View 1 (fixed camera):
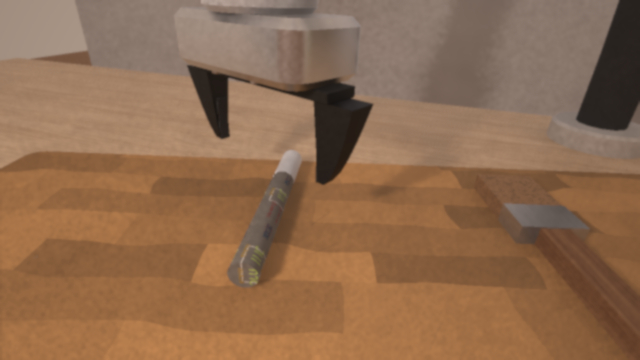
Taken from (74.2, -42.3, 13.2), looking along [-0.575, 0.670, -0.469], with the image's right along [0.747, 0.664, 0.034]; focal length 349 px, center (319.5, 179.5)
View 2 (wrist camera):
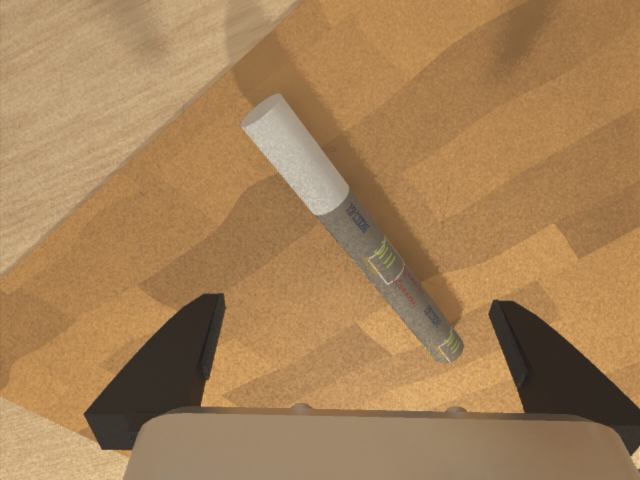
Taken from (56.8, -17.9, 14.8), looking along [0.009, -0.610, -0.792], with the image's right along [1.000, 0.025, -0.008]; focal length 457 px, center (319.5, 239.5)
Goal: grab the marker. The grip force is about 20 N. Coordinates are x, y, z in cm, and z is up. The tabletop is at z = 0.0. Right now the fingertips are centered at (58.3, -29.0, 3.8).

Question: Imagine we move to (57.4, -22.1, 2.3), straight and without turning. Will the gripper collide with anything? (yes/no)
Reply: no

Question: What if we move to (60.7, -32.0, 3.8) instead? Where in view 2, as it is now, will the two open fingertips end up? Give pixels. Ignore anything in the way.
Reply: (297, 357) and (533, 363)

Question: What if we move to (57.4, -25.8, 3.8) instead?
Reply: (186, 222) and (489, 229)

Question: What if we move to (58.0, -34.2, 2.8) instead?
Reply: (234, 369) and (445, 374)

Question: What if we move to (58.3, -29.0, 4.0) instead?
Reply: (224, 303) and (491, 309)

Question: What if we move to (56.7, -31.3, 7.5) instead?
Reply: (160, 438) and (455, 445)

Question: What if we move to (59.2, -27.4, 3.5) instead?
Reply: (252, 260) and (530, 267)

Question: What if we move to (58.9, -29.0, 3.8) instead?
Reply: (244, 300) and (509, 306)
